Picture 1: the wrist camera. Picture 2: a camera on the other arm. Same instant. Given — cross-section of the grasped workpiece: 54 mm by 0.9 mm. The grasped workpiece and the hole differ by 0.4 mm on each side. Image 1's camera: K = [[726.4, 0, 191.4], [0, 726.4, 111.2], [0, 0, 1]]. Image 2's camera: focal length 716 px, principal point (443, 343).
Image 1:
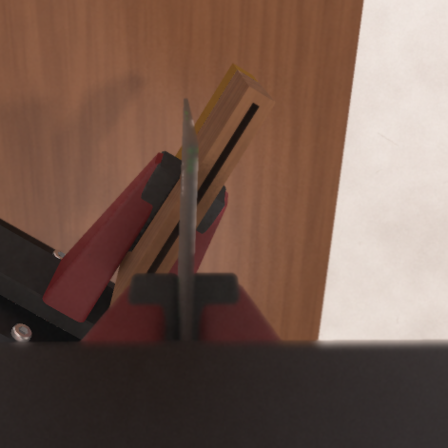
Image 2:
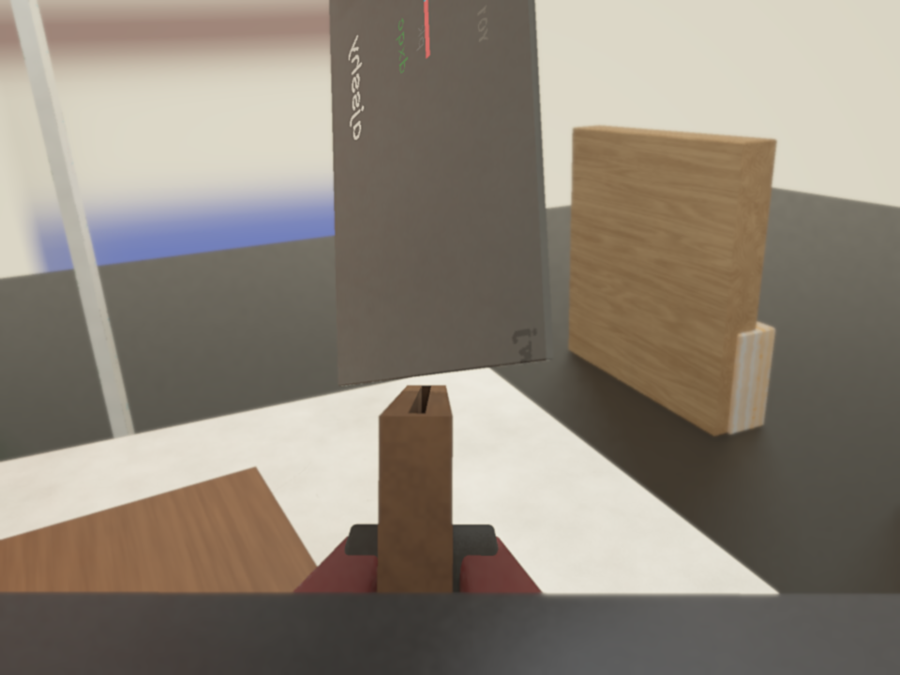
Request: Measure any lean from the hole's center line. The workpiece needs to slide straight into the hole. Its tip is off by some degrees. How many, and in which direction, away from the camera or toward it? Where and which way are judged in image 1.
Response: 5 degrees, away from the camera.
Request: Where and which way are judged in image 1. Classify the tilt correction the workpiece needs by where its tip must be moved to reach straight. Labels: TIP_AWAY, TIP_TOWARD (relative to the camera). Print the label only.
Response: TIP_TOWARD
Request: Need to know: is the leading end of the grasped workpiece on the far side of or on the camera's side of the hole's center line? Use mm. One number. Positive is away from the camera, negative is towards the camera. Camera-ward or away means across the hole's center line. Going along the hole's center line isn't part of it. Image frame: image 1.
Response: 2.1
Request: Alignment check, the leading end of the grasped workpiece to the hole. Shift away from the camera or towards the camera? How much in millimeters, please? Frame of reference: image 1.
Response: towards, 2.1 mm
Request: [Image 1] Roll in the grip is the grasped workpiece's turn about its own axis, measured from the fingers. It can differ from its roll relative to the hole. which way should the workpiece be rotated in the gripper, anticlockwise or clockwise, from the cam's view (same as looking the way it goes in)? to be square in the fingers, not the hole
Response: anticlockwise
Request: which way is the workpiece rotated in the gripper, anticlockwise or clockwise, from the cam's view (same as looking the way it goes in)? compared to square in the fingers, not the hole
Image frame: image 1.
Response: clockwise
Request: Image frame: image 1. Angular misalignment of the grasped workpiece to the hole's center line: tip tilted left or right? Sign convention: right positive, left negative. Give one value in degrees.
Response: 0
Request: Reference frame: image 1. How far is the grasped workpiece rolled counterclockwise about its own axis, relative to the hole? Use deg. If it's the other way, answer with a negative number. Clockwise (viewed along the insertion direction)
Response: 29
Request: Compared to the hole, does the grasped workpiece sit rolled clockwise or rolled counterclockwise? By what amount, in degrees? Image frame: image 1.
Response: counterclockwise, 29°
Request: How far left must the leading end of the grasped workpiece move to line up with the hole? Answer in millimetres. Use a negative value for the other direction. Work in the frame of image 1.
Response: -1.9
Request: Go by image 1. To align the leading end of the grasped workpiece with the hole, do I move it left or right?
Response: right
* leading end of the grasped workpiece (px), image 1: (181, 223)
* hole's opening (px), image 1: (190, 210)
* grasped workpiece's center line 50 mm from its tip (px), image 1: (182, 298)
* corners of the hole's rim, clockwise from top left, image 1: (251, 105), (257, 109), (131, 310), (125, 306)
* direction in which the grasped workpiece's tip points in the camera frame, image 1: [-0.02, -0.07, 1.00]
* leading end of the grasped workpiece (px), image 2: (418, 376)
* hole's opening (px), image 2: (423, 395)
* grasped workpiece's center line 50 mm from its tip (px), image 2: (406, 3)
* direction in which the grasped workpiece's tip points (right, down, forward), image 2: [0.04, 1.00, -0.09]
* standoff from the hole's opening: 2.6 mm
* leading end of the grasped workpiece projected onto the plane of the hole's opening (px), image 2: (418, 396)
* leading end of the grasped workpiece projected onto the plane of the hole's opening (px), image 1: (181, 219)
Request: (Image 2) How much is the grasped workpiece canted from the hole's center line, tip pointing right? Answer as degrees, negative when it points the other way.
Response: 2
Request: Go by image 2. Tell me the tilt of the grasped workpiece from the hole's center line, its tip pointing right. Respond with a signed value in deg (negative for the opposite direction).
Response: 2
